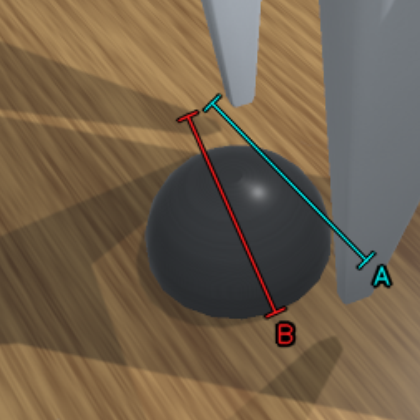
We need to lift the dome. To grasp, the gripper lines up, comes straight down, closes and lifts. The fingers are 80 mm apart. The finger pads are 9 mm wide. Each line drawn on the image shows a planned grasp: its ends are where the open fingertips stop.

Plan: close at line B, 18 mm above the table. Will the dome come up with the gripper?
No.
